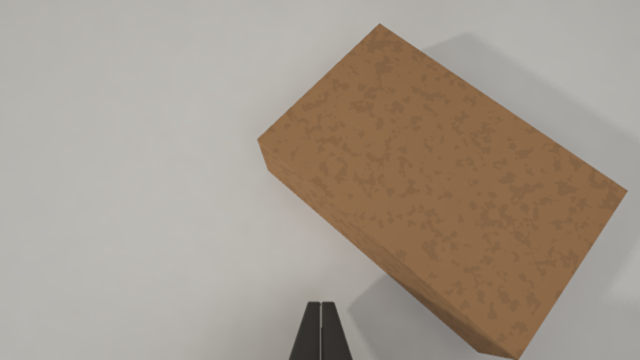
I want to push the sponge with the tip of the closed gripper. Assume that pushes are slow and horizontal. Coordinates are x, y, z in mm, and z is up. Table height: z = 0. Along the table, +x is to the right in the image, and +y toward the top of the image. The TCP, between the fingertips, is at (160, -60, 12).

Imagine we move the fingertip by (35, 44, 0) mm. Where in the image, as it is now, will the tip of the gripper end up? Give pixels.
(418, 183)

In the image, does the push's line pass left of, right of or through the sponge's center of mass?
Through it

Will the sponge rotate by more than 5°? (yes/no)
no

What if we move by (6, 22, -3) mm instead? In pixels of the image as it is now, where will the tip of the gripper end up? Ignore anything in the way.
(338, 246)
